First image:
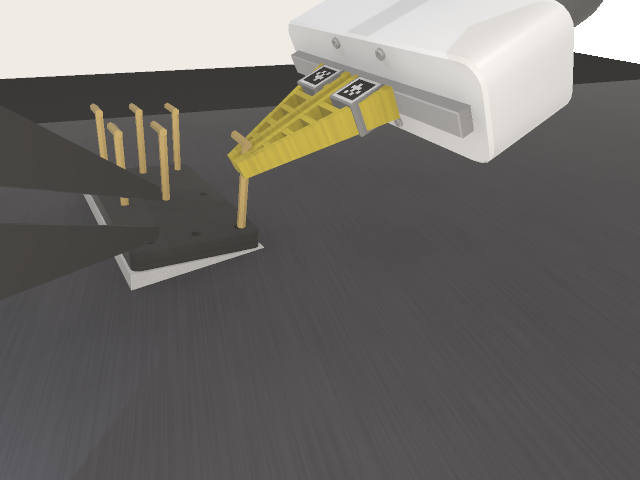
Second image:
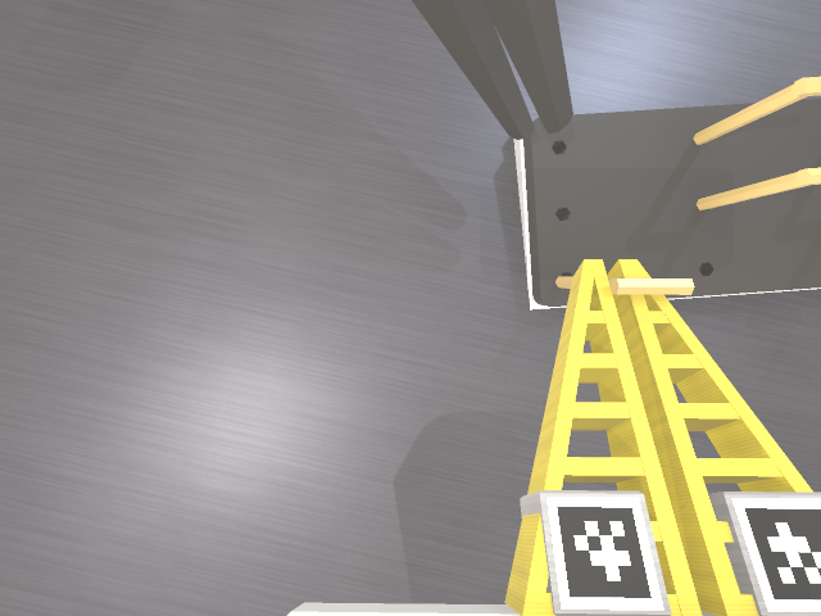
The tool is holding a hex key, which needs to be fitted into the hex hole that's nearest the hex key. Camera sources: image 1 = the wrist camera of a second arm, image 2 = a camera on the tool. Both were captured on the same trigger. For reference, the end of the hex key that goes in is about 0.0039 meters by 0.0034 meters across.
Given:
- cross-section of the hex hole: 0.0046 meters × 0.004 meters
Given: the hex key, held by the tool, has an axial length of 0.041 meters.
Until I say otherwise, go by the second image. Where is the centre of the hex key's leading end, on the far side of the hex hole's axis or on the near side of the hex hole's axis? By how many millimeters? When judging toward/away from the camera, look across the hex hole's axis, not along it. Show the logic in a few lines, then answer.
The second image: tip at (561, 281), hex hole at (566, 279)
The first image: tip at (241, 226), hex hole at (237, 226)
Let g be the gap along the axis, d the offset away from the second image's camera, and s the offset downward in the second image
s ≈ 0.8 mm
In the second image it looks -1.5 mm out along the axis: 0.36 g + 0.93 d - 0.01 s = -1.5
In the first image it looks -0.1 mm out along the axis: 0.9 g + 0.4 d + 0.16 s = -0.1
Solving: g = 0.6 mm, d = -1.8 mm
=> near side, 1.8 mm
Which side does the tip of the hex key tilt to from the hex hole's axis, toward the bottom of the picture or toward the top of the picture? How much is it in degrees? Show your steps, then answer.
Tip at (561, 281)
30 mm back along its center line: (605, 285)
If it were straight, that would be at (609, 282)
The difference has a component of 3.0 px toward the bottom of the picture
At about 4.33 px/mm, that's 3.0 / 4.33 = 0.7 mm
Its tail end leans asin(0.7 / 30) = 1° that way, so its tip points toward the top of the picture
=> up, 1°
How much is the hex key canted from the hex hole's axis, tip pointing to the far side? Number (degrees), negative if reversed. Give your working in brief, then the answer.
If it were straight, the hex key would be seen about 21° from end-on
It's seen about 19° from end-on
Its tail end leans 21 - 19 = 2° to the near side, so its tip points to the far side
=> 2
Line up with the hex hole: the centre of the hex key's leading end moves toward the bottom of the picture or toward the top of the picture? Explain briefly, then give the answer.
Tip at (561, 281), hex hole at (566, 279)
Gap along the axis ≈ 0.6 mm
Pushed straight in, it lands at (560, 281)
Its miss has a component of 2.7 px toward the bottom of the picture
Scale that way ≈ 3.32 px/mm
Offset = 2.7 / 3.32 = 0.8 mm
=> up
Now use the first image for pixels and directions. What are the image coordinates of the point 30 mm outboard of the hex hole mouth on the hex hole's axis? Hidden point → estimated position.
(239, 163)
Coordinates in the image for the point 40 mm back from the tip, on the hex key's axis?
(246, 140)
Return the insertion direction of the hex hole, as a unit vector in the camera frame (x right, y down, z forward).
[-0.10, 0.89, 0.45]
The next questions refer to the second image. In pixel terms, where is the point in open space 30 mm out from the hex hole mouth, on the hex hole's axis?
(616, 278)
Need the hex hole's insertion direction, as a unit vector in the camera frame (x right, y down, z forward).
[-0.02, -0.03, 1.00]
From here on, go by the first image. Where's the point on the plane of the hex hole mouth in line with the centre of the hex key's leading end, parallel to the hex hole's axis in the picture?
(241, 228)
